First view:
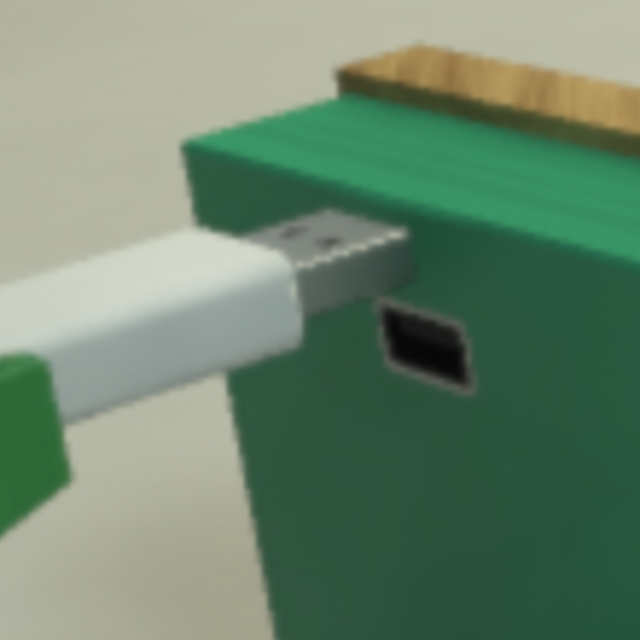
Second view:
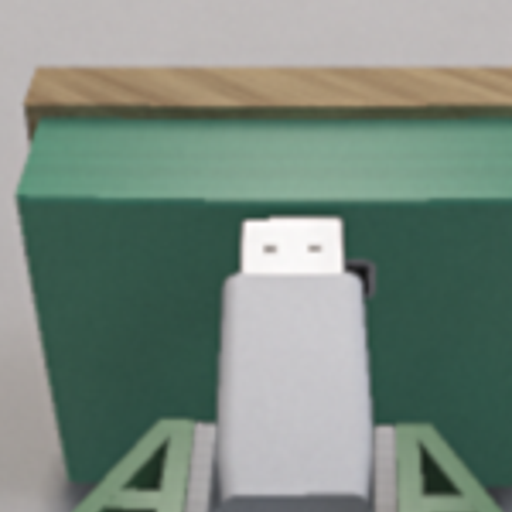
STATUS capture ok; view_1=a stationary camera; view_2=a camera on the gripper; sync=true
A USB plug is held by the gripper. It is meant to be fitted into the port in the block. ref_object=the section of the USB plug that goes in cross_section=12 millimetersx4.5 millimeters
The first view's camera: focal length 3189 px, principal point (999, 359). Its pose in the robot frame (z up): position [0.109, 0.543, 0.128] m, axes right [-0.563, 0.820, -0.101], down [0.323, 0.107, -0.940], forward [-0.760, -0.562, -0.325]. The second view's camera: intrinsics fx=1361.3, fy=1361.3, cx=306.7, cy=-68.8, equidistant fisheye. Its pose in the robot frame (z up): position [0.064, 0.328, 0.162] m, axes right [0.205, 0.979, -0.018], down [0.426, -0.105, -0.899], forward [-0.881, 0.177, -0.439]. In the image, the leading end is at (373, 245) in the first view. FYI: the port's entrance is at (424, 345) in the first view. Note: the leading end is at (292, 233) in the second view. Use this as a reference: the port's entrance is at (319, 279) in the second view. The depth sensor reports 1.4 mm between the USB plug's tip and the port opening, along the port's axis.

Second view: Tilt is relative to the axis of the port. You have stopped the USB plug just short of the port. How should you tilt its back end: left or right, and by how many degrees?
Left, 2°
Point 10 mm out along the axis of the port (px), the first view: (320, 381)
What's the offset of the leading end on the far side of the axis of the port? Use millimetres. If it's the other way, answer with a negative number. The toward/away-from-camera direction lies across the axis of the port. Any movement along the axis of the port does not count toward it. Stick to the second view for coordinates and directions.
-8.5
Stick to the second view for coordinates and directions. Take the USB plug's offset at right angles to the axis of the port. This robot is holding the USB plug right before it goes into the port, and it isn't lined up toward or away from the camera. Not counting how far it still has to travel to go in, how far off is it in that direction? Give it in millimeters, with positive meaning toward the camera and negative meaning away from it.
+8.5 mm
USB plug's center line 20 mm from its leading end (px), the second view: (293, 344)
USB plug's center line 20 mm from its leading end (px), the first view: (161, 313)
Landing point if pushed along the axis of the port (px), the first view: (387, 240)
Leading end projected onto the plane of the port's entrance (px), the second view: (292, 227)
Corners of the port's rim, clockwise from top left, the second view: (268, 263), (369, 264), (369, 294), (270, 294)
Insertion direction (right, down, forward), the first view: [0.74, -0.29, 0.61]
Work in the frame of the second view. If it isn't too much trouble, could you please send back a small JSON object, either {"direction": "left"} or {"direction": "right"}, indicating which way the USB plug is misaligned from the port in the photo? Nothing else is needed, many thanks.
{"direction": "left"}
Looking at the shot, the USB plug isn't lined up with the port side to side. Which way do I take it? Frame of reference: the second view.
Right
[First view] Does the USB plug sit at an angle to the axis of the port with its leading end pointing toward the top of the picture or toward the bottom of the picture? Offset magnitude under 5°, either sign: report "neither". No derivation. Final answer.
neither
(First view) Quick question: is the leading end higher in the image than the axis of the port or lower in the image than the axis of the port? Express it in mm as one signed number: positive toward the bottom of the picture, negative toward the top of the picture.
-9.2
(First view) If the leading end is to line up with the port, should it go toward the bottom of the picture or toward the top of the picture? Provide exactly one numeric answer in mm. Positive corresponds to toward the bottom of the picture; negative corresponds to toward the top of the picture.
9.2
